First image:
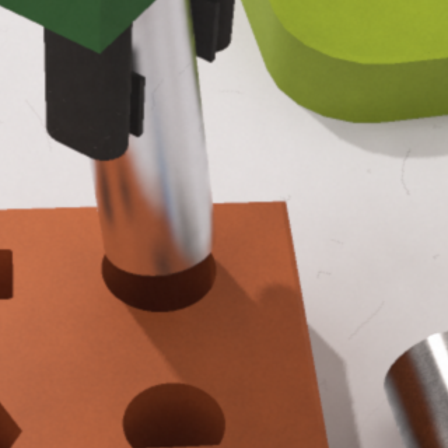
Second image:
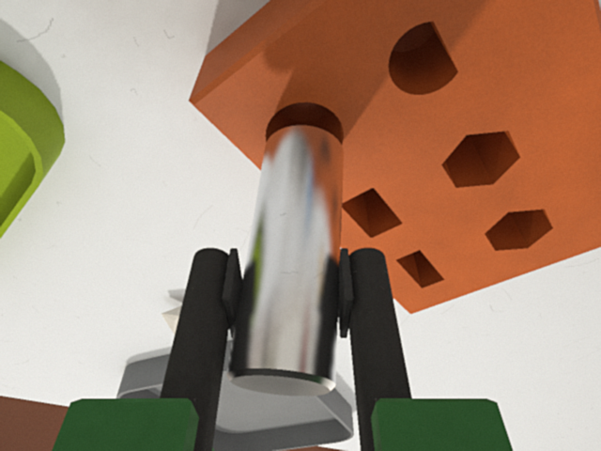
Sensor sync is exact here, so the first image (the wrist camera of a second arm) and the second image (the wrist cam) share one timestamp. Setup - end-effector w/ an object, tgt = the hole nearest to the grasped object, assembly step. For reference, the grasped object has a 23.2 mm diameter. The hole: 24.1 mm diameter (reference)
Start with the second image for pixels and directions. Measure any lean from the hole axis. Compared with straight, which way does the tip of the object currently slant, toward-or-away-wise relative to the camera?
Toward the camera
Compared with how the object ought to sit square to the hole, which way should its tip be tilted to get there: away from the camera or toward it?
Away from the camera
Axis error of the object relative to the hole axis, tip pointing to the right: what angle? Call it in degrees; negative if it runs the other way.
+5
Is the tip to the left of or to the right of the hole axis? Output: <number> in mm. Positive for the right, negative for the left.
0
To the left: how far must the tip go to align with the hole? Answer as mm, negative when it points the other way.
0
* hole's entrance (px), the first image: (159, 268)
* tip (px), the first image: (160, 244)
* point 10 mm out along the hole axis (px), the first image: (160, 235)
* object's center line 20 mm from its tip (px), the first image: (149, 164)
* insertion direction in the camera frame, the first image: [-0.09, 0.65, 0.76]
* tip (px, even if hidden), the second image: (304, 151)
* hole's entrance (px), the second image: (304, 137)
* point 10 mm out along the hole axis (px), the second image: (304, 157)
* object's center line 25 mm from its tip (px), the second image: (297, 223)
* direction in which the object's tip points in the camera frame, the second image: [0.08, -0.85, 0.52]
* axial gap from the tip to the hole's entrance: 7 mm
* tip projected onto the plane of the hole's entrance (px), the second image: (304, 137)
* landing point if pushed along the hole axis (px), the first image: (159, 268)
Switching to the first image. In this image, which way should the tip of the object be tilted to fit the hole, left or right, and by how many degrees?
Left, 8 degrees
